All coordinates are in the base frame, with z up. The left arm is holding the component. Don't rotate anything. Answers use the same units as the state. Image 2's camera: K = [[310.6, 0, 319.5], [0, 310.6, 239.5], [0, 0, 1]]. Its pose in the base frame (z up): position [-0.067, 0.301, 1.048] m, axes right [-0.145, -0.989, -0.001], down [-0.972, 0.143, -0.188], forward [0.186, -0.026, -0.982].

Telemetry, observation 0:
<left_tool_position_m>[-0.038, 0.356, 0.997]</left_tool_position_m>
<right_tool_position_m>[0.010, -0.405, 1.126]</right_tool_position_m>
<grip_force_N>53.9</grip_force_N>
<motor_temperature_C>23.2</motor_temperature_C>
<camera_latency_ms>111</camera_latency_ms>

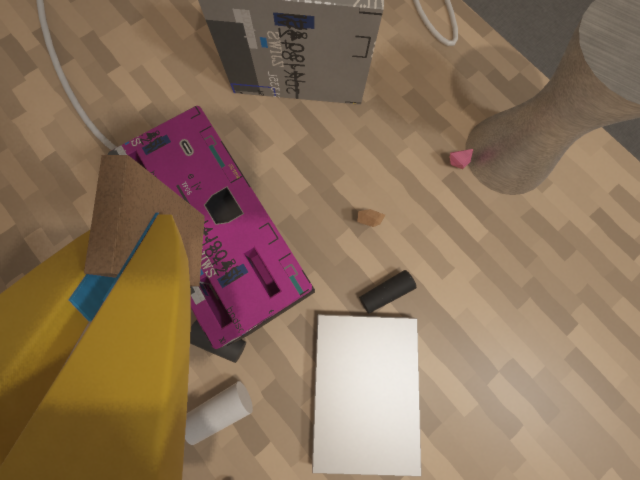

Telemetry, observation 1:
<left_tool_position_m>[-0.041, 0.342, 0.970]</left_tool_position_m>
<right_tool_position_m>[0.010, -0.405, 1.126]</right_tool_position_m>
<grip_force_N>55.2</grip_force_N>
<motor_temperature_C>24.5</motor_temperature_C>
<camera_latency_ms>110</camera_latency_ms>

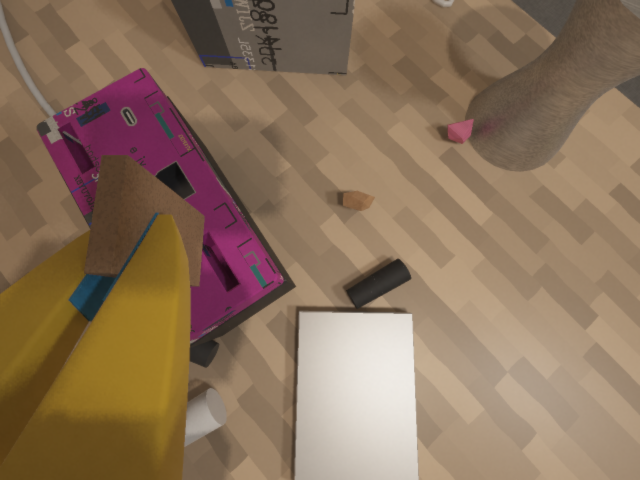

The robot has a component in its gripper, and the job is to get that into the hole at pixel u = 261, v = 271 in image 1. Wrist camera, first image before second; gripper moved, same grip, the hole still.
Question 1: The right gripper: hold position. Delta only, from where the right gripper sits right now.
[0.000, 0.000, 0.000]

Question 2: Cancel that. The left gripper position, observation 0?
[-0.038, 0.356, 0.997]

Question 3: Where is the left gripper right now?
[-0.041, 0.342, 0.970]
